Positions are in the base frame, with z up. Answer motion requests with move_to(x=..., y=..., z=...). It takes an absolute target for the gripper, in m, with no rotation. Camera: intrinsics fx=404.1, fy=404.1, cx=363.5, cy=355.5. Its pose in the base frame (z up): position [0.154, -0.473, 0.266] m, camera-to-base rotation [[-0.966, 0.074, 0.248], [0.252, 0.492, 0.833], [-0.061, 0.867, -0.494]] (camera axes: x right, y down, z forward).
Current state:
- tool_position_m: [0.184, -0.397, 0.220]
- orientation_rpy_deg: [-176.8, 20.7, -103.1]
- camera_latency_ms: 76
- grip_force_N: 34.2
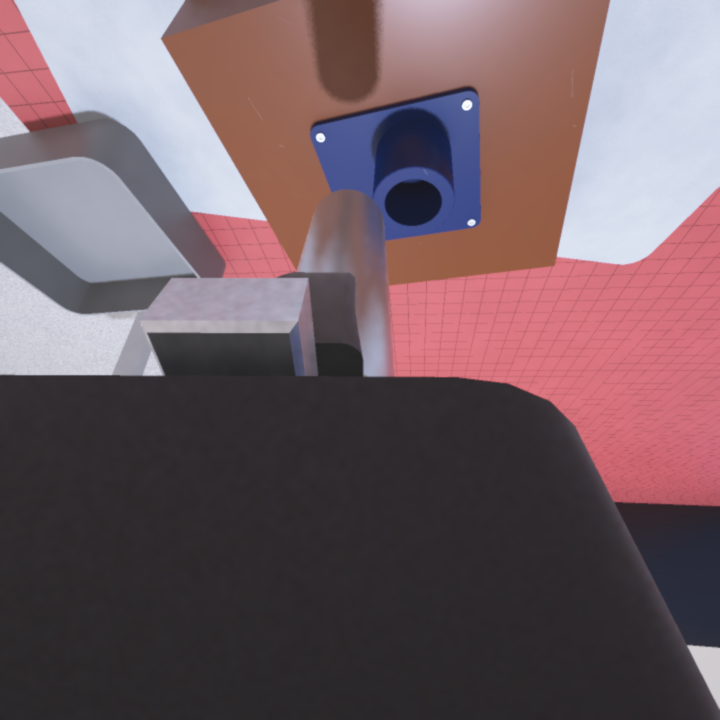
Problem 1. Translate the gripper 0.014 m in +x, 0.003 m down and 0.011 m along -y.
move_to(x=0.198, y=-0.408, z=0.217)
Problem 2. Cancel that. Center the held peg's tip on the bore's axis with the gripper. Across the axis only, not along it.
move_to(x=0.164, y=-0.368, z=0.220)
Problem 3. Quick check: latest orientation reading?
[-176.8, 20.7, -103.1]
